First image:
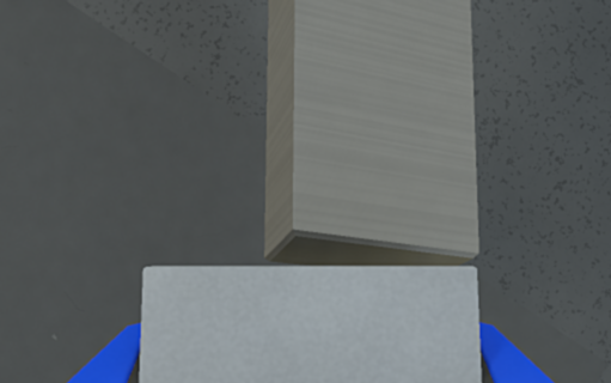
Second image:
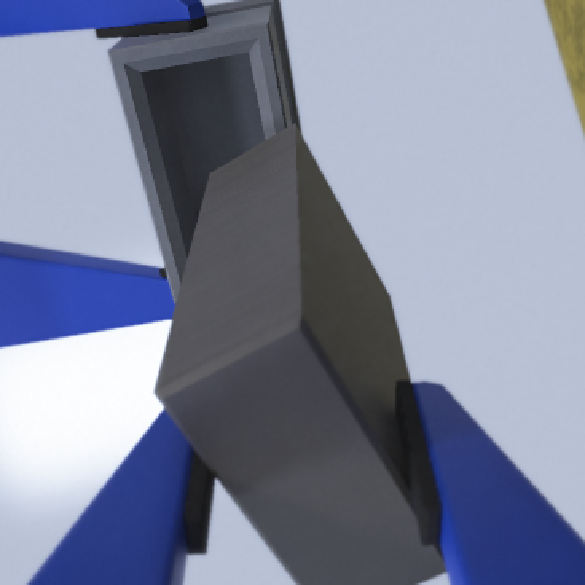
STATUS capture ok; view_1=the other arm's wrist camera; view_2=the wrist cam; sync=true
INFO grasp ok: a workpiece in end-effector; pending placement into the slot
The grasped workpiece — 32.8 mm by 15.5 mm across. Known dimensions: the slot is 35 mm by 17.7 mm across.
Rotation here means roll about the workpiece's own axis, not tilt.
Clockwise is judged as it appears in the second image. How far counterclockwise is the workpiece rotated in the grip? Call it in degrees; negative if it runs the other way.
+27
